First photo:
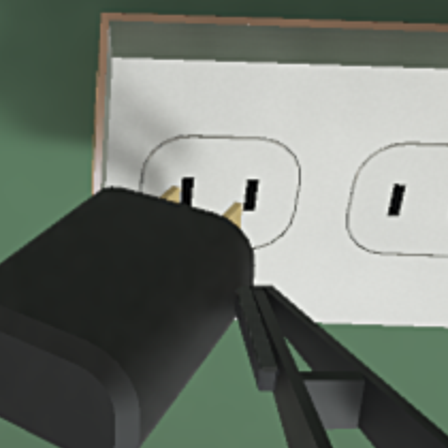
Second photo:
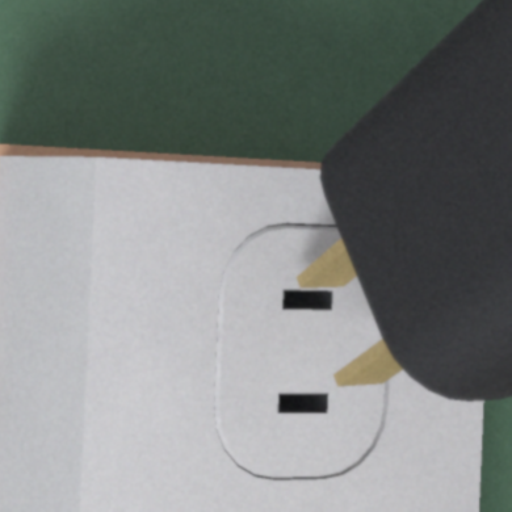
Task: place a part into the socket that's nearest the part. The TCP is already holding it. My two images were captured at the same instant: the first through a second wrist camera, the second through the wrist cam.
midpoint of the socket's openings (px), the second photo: (305, 351)
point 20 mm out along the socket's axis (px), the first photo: (237, 248)
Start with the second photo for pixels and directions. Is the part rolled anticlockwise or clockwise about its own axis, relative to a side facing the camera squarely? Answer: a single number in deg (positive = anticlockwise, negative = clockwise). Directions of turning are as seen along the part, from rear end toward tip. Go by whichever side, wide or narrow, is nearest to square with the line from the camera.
-27.1
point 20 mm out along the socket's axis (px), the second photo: (420, 377)
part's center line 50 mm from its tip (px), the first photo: (57, 354)
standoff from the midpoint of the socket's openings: 6 mm
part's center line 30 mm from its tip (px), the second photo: (501, 203)
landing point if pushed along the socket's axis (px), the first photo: (202, 193)
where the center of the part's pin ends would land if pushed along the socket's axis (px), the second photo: (306, 325)
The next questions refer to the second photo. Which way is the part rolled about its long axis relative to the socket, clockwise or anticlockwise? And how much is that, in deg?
anticlockwise, 3.0°
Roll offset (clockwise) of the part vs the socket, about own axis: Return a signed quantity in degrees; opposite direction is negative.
-3.0
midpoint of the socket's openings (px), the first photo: (218, 194)
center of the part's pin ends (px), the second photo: (336, 331)
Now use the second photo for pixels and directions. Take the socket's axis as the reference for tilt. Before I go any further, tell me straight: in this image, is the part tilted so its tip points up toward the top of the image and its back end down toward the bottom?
No
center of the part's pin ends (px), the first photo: (206, 208)
